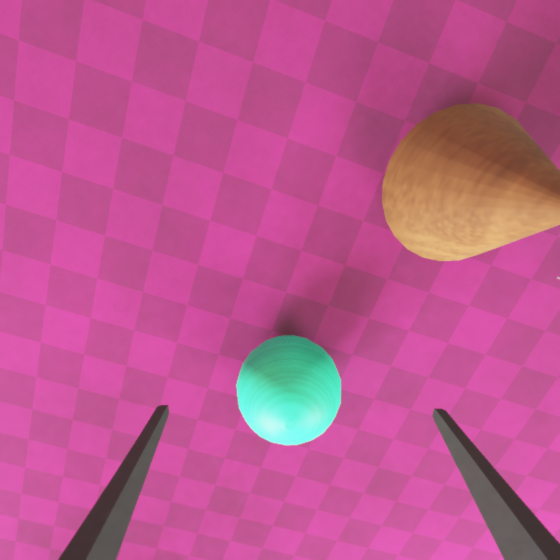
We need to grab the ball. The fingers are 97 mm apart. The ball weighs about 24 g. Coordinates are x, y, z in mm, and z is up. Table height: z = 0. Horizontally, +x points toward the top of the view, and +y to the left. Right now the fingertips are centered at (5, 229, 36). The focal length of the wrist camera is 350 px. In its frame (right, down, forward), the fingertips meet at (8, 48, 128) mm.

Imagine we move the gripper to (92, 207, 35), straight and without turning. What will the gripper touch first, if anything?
The wooden cone

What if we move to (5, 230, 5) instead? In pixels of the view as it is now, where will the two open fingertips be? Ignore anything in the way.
(187, 362) and (402, 364)

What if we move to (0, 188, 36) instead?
(280, 419) and (540, 422)

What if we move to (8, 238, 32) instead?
(146, 395) and (404, 398)

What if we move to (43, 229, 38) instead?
(155, 318) and (451, 322)
